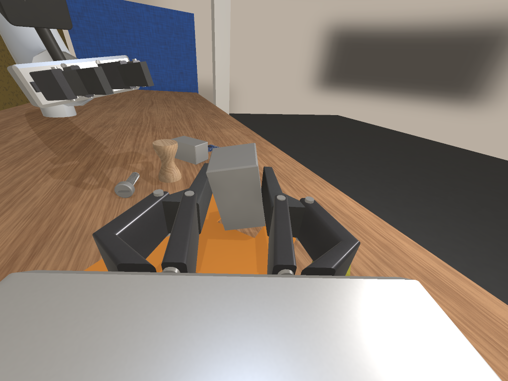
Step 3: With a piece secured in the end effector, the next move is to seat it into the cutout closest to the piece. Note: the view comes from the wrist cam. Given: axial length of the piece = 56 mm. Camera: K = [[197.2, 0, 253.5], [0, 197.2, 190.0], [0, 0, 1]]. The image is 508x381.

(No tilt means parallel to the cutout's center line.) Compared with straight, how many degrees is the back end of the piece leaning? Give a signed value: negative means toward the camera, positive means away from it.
-9°

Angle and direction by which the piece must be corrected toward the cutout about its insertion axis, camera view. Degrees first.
30° clockwise

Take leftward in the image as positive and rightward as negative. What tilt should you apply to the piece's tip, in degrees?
11°

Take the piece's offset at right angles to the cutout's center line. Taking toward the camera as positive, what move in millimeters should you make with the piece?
-4.4 mm
